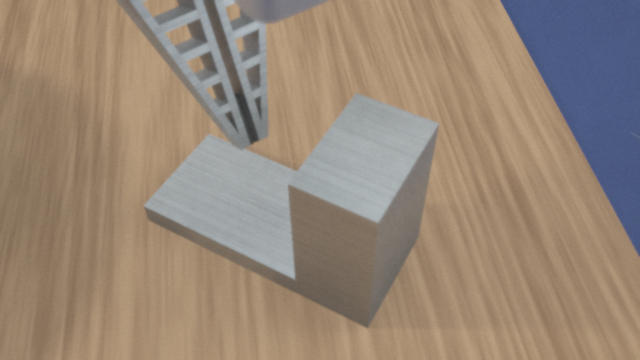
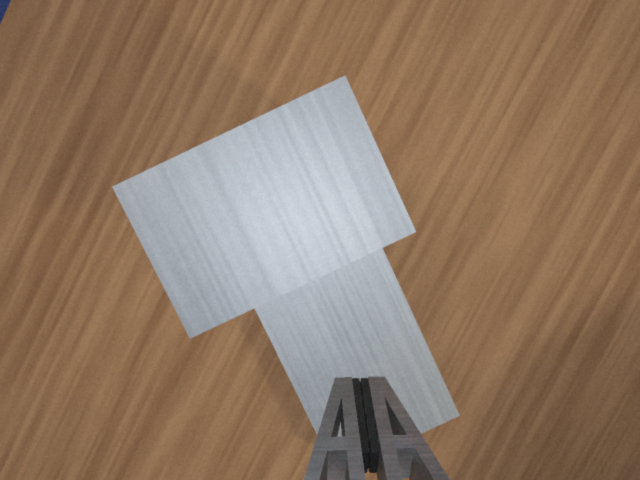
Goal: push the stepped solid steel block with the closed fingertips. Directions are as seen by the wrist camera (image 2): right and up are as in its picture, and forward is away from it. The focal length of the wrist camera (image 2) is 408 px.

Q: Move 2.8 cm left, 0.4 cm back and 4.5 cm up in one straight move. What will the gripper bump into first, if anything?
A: The stepped solid steel block

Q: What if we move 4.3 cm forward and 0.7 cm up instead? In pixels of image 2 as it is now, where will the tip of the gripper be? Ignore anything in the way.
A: (346, 318)

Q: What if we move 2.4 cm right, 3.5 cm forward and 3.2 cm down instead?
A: (427, 449)

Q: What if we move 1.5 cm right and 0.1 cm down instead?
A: (428, 392)

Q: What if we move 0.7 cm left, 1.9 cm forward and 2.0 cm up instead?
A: (325, 288)

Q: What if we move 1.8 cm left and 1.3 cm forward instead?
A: (280, 369)

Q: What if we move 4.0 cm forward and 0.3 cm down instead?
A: (347, 351)
